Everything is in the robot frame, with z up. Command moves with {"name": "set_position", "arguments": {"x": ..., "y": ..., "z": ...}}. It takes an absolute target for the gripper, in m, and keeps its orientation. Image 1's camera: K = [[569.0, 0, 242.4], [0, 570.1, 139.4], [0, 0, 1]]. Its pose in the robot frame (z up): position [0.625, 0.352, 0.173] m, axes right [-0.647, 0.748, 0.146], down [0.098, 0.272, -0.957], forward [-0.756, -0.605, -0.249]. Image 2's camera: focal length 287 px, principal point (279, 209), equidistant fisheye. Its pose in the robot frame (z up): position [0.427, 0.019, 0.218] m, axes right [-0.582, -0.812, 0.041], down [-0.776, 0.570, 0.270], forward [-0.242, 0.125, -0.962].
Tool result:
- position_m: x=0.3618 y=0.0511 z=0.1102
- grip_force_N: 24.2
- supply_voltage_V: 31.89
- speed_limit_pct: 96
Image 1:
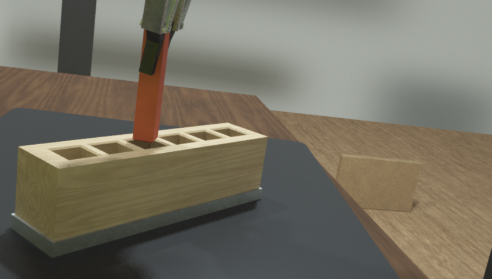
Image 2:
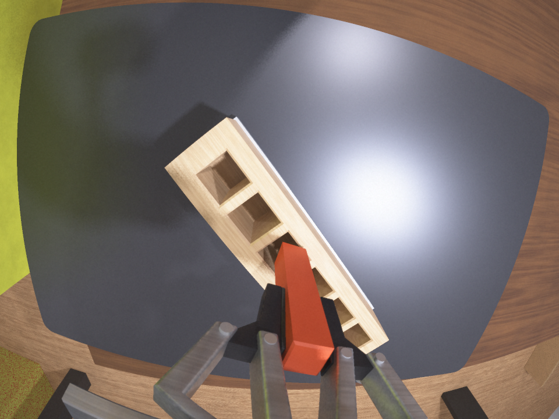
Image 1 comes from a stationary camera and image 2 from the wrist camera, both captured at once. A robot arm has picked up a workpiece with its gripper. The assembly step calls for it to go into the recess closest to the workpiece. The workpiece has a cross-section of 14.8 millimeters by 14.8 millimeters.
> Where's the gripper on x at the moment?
0.3618

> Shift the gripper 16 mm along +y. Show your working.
Now at x=0.3618 y=0.0511 z=0.1102
Move by x=0.0000 y=0.0160 z=0.0000
x: 0.3618 + 0.0000 = 0.3618
y: 0.0511 + 0.0160 = 0.0671
z: 0.1102 + 0.0000 = 0.1102
Answer: {"name": "set_position", "arguments": {"x": 0.3618, "y": 0.0671, "z": 0.1102}}
